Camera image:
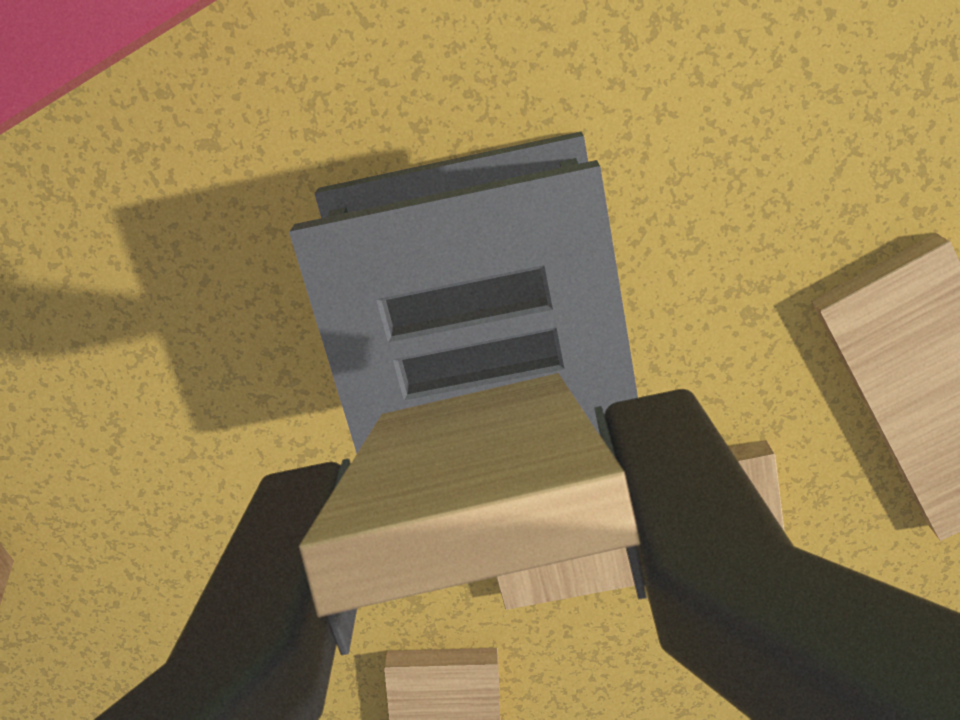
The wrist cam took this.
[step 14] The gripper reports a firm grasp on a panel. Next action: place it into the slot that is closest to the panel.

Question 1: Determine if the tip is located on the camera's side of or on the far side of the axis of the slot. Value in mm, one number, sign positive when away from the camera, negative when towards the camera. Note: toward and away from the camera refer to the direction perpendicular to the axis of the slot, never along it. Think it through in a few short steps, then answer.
Tip at [474, 413], slot at [478, 364]
Gap along the axis ≈ 23.3 mm
Pushed straight in, it lands at [475, 348]
Its miss has a component of 16.2 px towards the camera
Scale that way ≈ 5.58 px/mm
Offset = 16.2 / 5.58 = 2.9 mm
So: -2.9

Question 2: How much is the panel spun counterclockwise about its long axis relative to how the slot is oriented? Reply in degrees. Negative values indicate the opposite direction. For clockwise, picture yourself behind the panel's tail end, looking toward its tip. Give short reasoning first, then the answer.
Across its tip, its midline runs from [386, 433] to [562, 392]
Matched to the slot, that would run from [386, 431] to [563, 394]
So it's rolled about 1° counterclockwise
So: 1

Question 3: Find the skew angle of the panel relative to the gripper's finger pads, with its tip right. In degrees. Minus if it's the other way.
-4

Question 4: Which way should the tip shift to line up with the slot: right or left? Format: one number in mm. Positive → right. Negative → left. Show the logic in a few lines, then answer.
Tip at [474, 413], slot at [478, 364]
Gap along the axis ≈ 23.3 mm
Pushed straight in, it lands at [475, 348]
Its miss has a component of 3.6 px left
Scale that way ≈ 6.09 px/mm
Offset = 3.6 / 6.09 = 0.6 mm
So: 0.6

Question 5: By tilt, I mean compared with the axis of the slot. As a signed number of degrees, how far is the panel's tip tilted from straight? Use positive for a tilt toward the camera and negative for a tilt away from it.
-17°
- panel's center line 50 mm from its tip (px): [471, 507]
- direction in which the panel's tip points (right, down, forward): [0.00, -0.11, 0.99]
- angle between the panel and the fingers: 17°
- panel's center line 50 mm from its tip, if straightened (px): [471, 659]
